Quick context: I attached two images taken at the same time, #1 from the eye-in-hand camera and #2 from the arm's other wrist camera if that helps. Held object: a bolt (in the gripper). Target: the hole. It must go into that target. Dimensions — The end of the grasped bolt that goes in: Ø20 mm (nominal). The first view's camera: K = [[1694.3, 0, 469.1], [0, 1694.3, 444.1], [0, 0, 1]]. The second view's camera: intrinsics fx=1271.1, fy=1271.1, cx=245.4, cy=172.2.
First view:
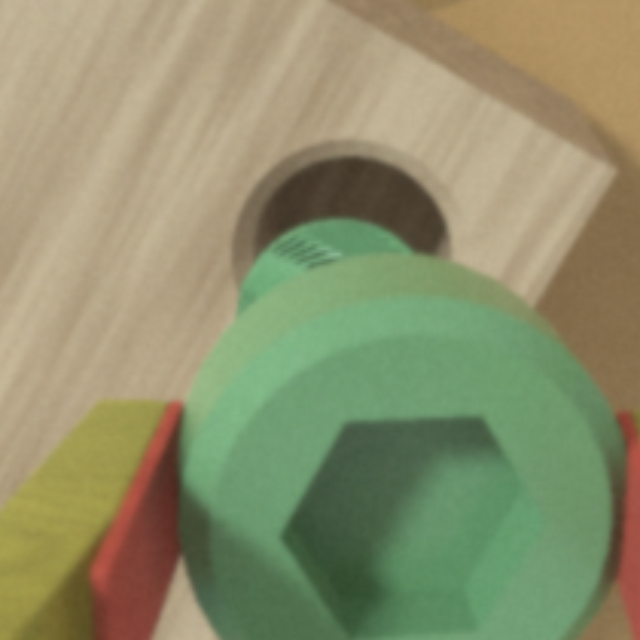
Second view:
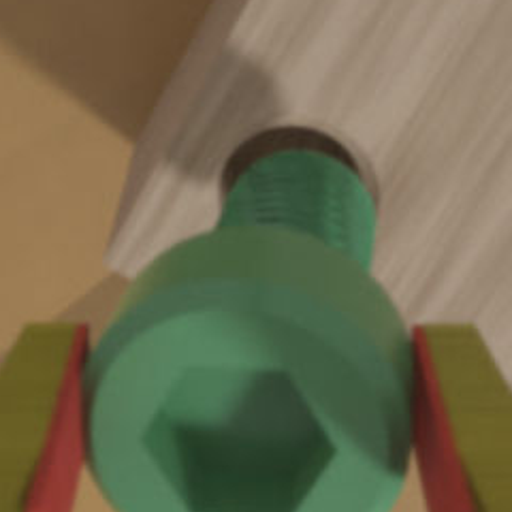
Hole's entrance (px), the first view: [352, 259]
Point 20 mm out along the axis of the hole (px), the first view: [343, 308]
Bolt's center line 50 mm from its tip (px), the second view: [246, 415]
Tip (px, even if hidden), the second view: [300, 218]
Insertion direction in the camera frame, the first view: [-0.03, -0.33, 0.94]
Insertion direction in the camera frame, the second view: [0.00, -0.34, 0.94]
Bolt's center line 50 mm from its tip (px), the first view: [404, 501]
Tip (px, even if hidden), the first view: [338, 315]
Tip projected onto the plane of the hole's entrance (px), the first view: [344, 283]
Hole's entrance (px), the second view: [291, 200]
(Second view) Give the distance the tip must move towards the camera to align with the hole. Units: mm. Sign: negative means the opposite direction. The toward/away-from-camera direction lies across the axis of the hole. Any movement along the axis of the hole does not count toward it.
-2.4
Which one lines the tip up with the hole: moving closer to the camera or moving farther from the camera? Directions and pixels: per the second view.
Farther
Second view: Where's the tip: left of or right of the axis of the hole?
Right
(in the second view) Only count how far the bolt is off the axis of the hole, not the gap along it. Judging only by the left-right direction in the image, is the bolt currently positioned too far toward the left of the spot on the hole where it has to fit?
No
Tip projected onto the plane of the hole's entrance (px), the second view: [297, 183]
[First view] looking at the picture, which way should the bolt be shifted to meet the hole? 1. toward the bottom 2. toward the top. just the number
2
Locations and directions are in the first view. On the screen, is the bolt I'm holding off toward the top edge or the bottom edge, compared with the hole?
bottom
